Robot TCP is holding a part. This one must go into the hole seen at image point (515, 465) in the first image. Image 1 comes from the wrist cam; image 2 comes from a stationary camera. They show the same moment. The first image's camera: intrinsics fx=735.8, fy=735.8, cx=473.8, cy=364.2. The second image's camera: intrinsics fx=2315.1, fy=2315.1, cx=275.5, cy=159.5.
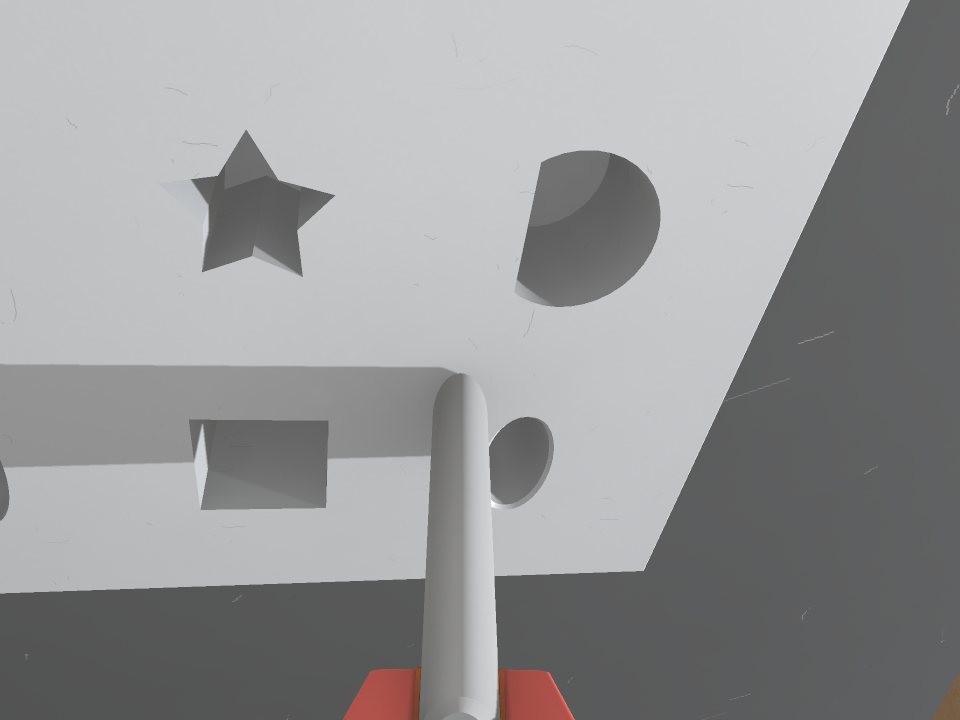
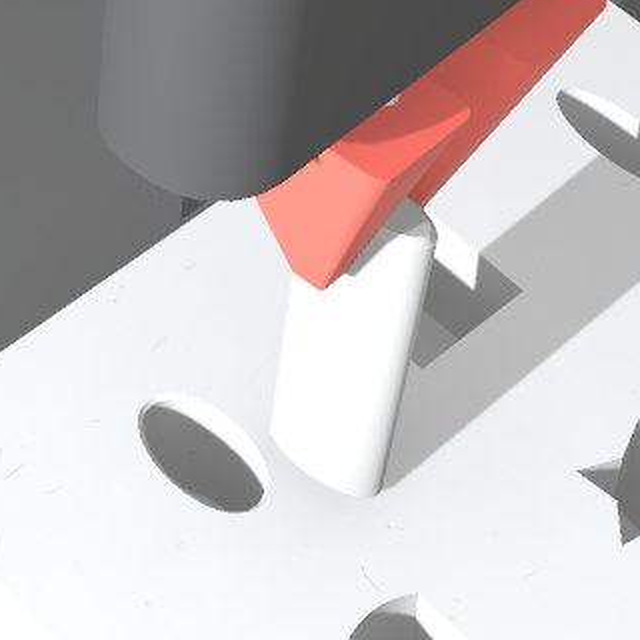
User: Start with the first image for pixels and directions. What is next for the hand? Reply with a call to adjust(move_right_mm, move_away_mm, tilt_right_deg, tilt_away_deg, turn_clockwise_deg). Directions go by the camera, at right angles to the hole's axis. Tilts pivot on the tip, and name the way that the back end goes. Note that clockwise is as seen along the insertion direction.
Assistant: adjust(8.5, 17.7, 7, 2, 7)

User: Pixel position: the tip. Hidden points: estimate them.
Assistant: (460, 415)

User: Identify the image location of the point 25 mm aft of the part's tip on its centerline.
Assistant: (459, 520)

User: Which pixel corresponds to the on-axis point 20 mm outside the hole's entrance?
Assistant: (536, 546)

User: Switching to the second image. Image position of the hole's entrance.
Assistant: (203, 452)

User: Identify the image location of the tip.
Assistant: (324, 457)

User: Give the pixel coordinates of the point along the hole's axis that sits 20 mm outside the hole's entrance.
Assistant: (200, 382)

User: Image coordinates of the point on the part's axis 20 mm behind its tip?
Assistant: (339, 379)

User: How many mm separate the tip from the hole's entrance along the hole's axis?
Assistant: 1 mm

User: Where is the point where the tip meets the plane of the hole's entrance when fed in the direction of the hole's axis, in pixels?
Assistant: (324, 460)

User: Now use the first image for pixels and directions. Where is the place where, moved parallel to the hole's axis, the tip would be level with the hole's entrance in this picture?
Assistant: (459, 413)
